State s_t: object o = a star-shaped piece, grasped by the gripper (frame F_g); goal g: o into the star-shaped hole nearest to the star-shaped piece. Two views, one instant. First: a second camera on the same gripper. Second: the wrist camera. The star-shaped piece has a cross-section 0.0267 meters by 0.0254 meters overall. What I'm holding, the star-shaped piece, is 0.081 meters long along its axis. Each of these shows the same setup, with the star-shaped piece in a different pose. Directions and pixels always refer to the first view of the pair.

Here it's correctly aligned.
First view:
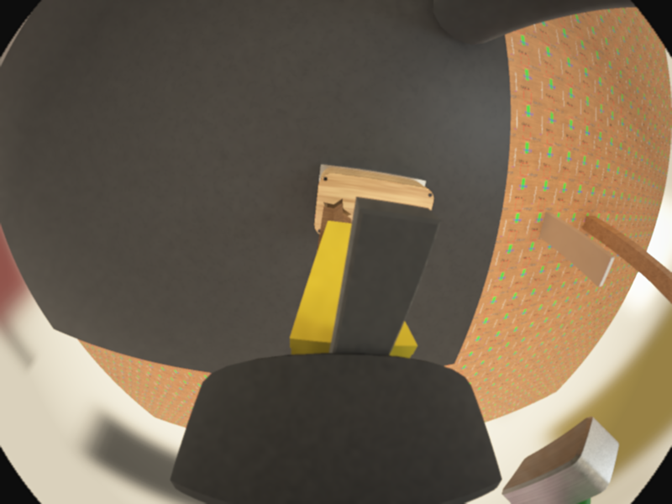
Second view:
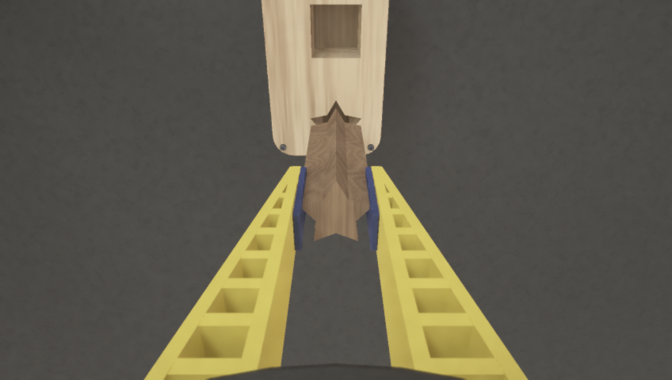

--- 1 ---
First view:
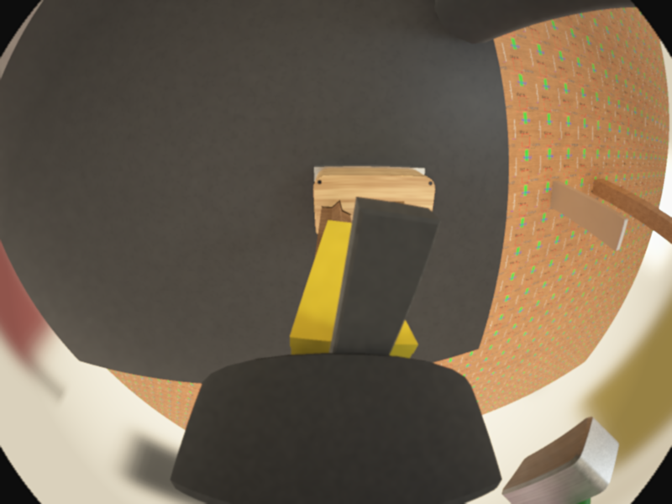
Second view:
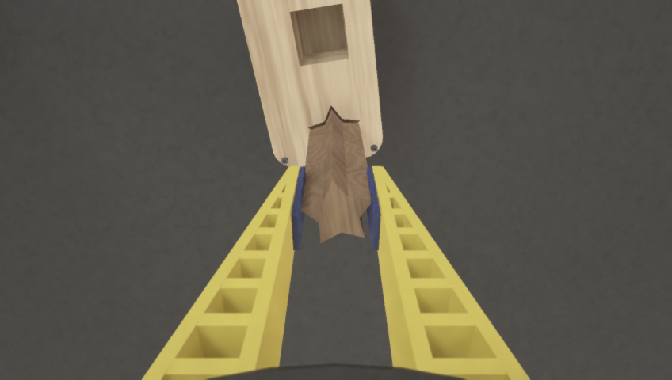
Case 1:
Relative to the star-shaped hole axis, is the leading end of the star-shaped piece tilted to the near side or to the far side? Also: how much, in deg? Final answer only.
Far side, 0.1°

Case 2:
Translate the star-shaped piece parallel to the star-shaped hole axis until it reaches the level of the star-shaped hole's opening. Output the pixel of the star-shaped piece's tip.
(334,214)

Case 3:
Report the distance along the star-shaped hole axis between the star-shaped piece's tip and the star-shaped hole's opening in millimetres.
3.1 mm
